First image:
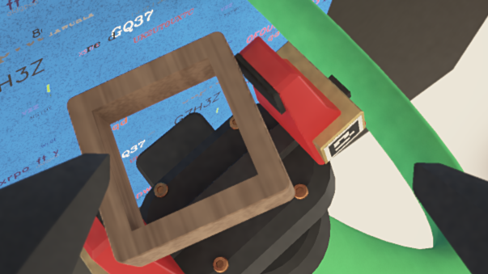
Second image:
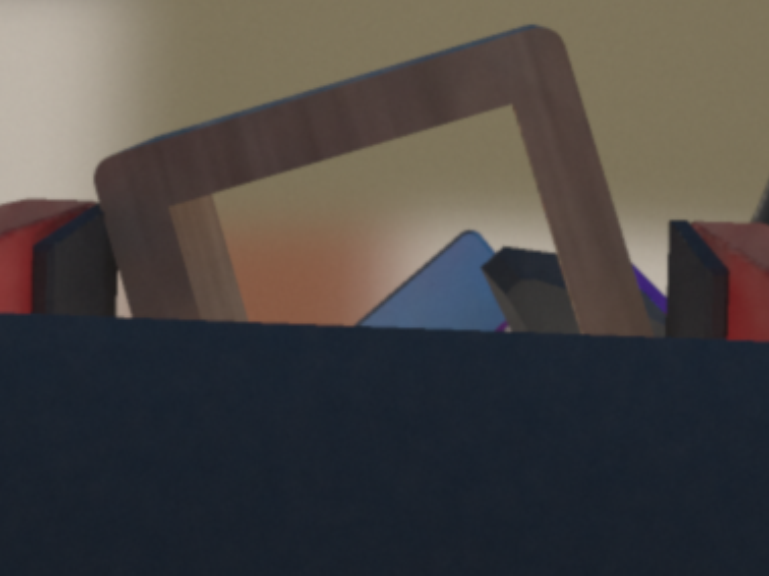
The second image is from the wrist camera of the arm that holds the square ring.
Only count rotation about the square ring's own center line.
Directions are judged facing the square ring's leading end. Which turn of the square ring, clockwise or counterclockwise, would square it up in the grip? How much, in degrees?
Counterclockwise, 18.4°
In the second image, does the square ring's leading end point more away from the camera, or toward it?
Away
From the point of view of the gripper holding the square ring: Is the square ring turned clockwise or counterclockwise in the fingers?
Counterclockwise
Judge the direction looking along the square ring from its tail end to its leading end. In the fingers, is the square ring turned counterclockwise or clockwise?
Counterclockwise
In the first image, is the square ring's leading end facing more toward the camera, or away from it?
Toward
